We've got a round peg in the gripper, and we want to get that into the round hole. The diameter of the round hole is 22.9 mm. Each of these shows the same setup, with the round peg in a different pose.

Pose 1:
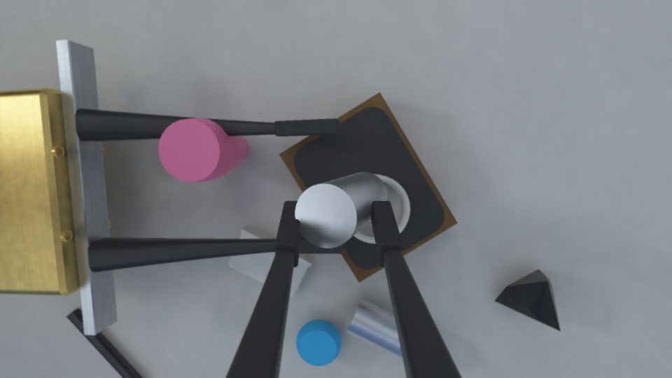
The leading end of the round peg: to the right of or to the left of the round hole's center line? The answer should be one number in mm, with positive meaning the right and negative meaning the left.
-5.4
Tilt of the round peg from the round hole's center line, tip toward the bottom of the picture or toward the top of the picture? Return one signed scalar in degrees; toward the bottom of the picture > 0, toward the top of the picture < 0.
-3
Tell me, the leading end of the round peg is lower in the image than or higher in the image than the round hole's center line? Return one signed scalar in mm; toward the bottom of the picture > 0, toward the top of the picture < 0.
-6.3
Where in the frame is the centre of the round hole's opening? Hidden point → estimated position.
[375, 209]
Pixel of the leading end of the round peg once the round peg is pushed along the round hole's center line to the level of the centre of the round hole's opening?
[362, 193]

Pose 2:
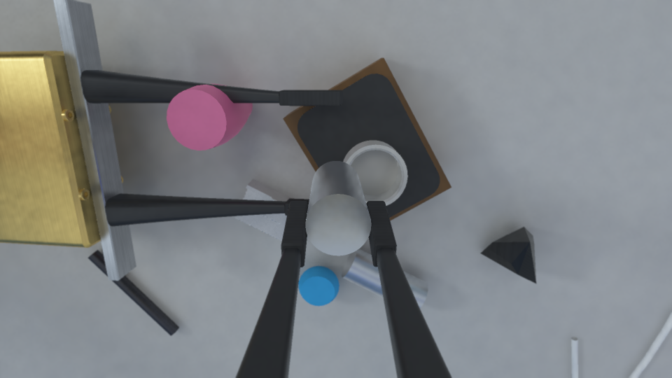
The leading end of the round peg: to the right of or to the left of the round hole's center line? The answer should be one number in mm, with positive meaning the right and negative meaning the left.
-16.8
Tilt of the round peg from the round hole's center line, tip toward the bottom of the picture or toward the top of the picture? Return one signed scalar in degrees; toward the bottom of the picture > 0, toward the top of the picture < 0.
0
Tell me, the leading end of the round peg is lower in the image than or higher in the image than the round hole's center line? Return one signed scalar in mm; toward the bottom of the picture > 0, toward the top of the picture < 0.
-1.6
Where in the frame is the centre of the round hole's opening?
[375, 177]
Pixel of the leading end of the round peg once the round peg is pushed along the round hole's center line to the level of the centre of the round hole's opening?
[335, 173]

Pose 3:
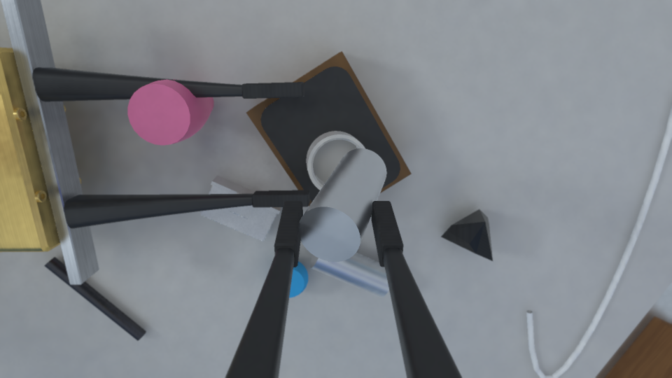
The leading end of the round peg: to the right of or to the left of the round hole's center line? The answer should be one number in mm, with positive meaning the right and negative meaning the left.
5.2
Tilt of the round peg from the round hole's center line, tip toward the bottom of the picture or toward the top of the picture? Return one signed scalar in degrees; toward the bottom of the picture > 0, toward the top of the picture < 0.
-12
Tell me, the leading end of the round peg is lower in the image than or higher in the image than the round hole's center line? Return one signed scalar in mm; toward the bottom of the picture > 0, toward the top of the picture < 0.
-3.6
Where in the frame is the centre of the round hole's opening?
[339, 165]
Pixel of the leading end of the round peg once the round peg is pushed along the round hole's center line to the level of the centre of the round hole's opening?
[350, 157]

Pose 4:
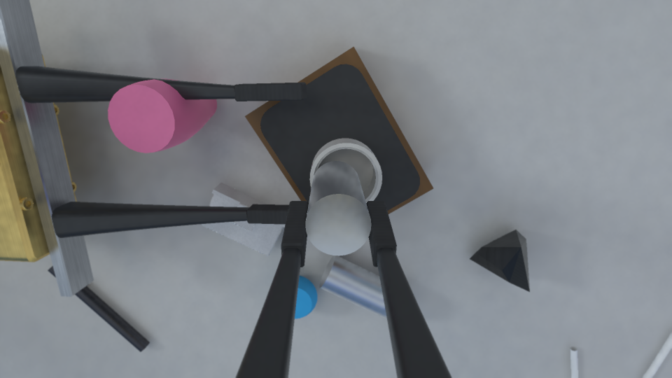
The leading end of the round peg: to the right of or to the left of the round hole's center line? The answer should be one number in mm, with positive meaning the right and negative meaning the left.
-3.8
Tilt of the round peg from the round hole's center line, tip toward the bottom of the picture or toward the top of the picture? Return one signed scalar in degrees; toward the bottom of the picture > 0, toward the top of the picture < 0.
0
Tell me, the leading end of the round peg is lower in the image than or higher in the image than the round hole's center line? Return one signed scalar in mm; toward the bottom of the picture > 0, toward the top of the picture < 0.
1.8
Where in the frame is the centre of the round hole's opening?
[346, 178]
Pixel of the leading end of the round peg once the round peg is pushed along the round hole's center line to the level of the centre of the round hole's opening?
[336, 183]

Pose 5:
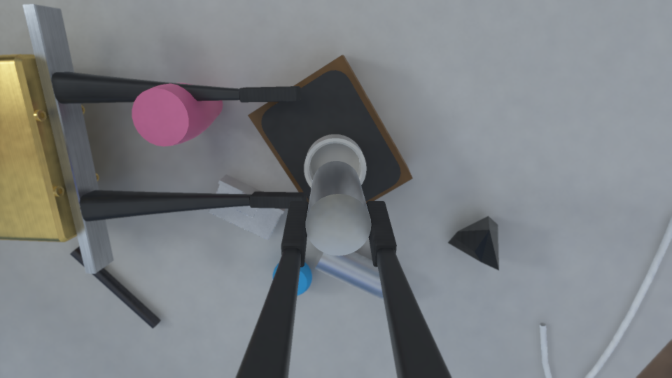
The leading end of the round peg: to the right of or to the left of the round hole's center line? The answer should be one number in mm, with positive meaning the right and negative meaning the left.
0.0
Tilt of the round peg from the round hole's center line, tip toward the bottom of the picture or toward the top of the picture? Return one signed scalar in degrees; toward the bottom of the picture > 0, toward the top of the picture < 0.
0
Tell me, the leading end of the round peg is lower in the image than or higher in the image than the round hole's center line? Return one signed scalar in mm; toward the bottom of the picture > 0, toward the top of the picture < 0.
0.0
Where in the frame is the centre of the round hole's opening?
[335, 169]
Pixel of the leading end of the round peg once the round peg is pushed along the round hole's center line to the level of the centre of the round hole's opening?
[335, 169]

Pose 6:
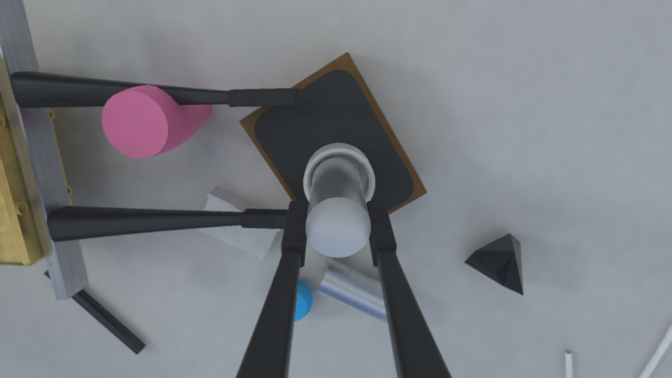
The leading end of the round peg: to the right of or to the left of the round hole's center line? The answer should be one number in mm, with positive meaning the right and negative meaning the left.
-1.1
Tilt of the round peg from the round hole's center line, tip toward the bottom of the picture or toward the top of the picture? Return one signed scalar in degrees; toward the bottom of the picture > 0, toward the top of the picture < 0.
-3
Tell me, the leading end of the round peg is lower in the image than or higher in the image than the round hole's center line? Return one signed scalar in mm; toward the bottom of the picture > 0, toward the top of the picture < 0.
-1.5
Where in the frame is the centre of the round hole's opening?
[339, 183]
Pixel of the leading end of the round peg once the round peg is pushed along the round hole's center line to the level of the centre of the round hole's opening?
[336, 179]

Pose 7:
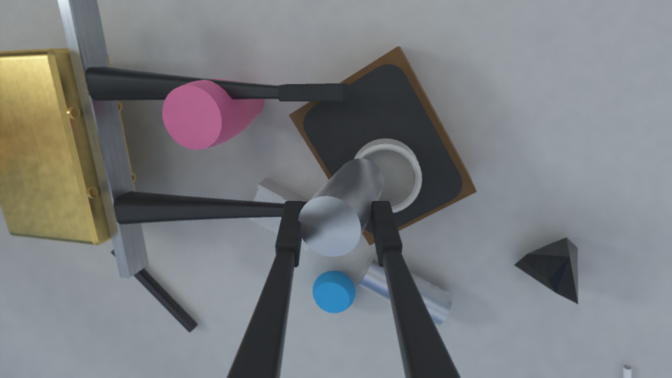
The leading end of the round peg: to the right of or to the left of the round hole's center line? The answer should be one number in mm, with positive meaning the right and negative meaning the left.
-9.1
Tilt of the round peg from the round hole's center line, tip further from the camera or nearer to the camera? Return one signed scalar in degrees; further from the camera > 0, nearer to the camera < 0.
-2
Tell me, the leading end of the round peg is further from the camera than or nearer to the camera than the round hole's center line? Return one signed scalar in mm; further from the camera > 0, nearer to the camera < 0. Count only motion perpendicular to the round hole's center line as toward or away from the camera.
1.0
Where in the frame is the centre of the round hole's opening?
[385, 179]
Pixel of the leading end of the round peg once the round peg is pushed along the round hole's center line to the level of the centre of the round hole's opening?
[360, 179]

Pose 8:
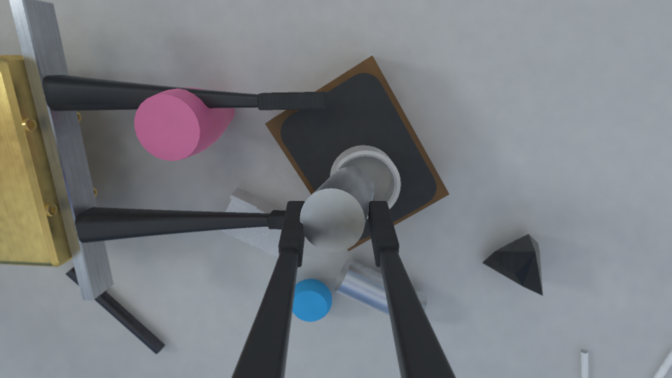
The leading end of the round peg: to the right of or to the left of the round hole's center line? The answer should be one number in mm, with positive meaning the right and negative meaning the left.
-5.9
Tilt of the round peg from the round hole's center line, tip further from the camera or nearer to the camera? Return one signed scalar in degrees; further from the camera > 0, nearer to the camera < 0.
7
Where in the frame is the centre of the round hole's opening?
[365, 185]
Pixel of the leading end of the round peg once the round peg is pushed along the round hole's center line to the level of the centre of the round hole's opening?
[350, 187]
